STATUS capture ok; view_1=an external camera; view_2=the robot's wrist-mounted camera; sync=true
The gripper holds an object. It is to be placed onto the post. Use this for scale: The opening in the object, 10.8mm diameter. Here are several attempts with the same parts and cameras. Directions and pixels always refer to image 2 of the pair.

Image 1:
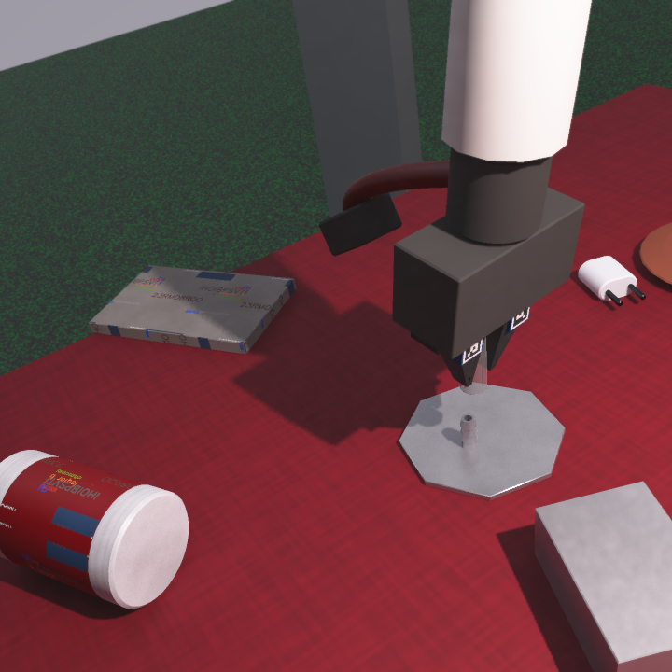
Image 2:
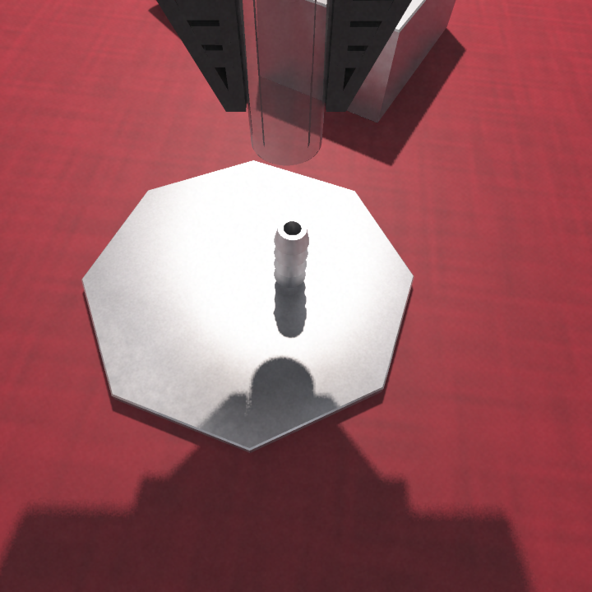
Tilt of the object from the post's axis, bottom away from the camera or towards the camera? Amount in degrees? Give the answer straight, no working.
Away, 1°
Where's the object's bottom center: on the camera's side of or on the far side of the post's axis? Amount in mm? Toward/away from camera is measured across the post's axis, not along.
Far side, 4 mm
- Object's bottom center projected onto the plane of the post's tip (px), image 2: (284, 216)
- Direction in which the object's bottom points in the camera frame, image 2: [-0.02, 0.49, 0.87]
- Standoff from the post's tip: 26 mm

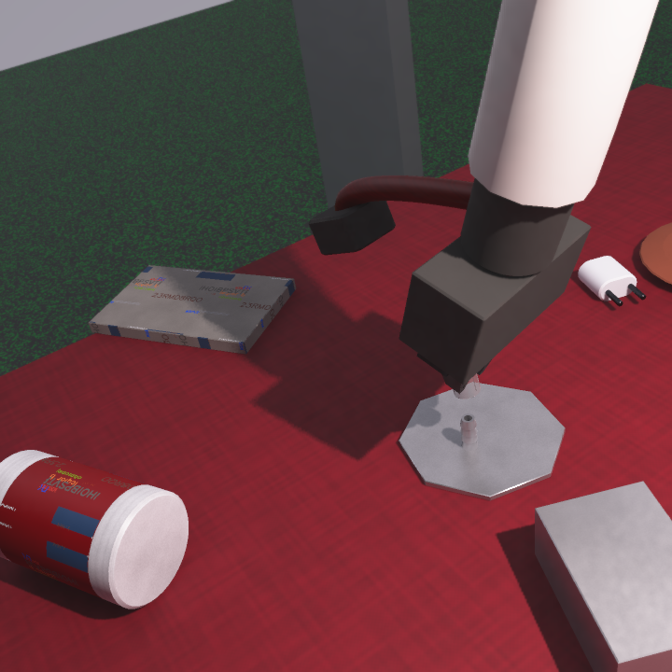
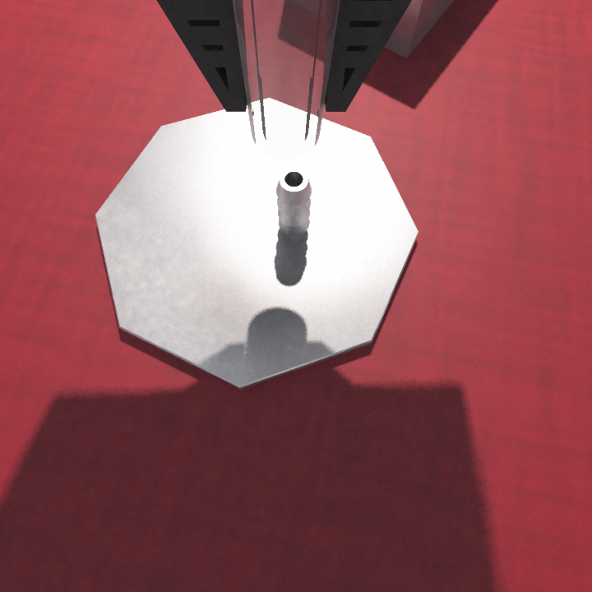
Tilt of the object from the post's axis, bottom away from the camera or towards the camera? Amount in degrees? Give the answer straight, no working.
Away, 11°
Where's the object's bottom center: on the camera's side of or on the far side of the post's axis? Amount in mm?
0 mm
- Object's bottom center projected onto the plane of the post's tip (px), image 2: (287, 180)
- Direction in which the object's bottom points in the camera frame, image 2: [-0.04, 0.17, 0.98]
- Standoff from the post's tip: 20 mm

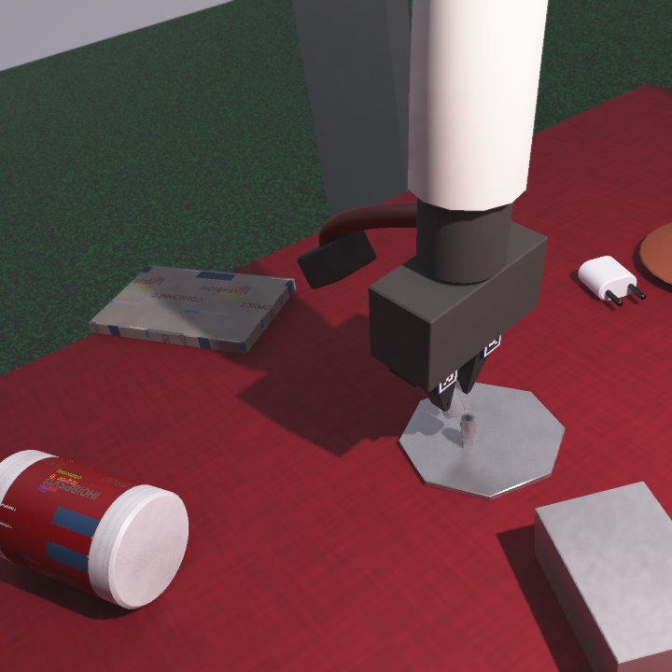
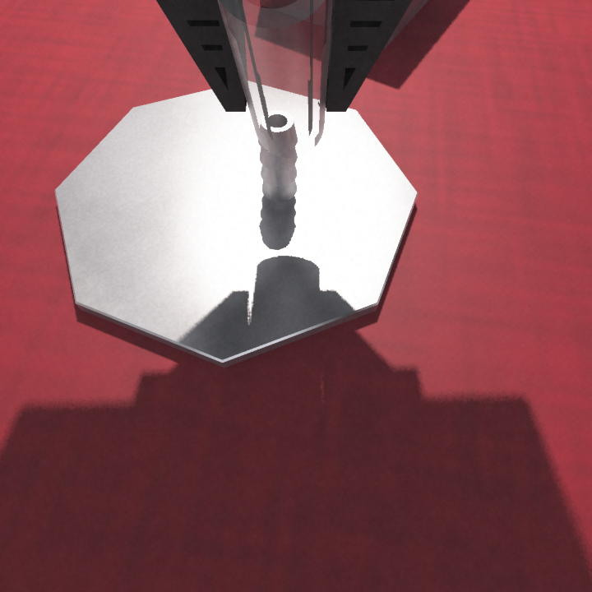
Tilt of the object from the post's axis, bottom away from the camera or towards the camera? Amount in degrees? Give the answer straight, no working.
Away, 27°
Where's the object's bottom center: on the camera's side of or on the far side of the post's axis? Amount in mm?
Camera's side, 6 mm
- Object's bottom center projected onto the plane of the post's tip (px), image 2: (289, 137)
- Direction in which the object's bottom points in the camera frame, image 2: [0.02, 0.07, 1.00]
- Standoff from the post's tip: 4 mm

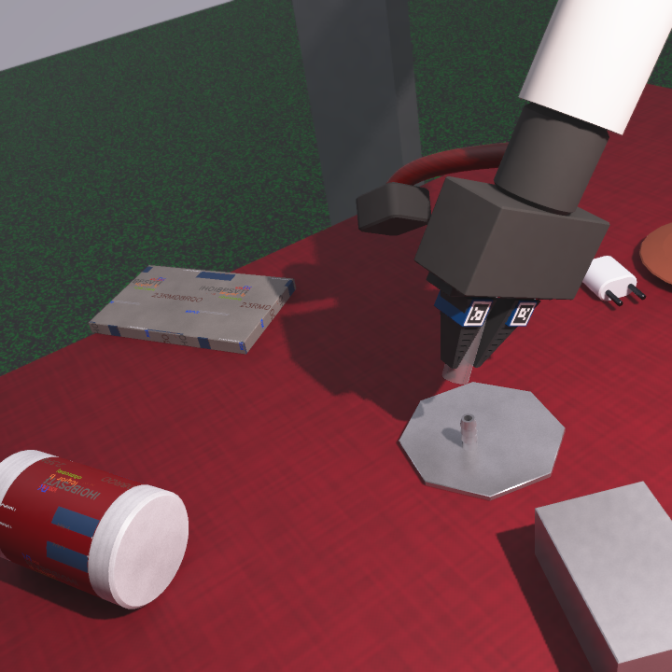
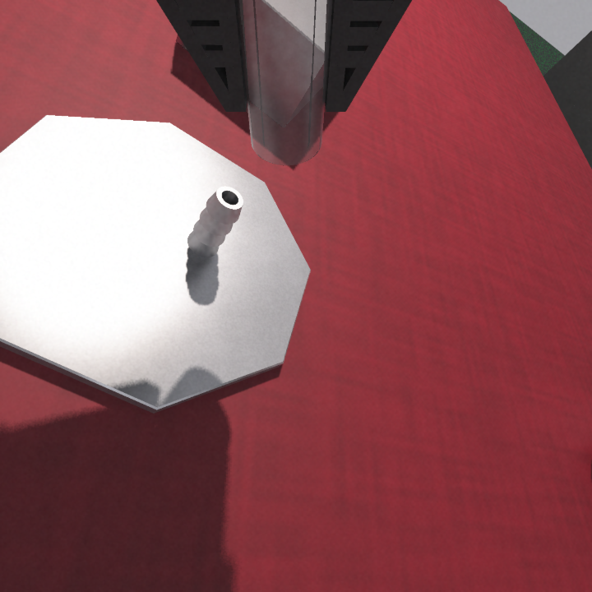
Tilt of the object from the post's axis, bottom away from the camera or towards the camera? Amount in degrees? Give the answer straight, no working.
Away, 13°
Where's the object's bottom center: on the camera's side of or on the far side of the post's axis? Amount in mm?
Camera's side, 5 mm
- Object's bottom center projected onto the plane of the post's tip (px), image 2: (237, 217)
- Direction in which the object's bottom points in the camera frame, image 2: [-0.02, 0.49, 0.87]
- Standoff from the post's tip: 29 mm
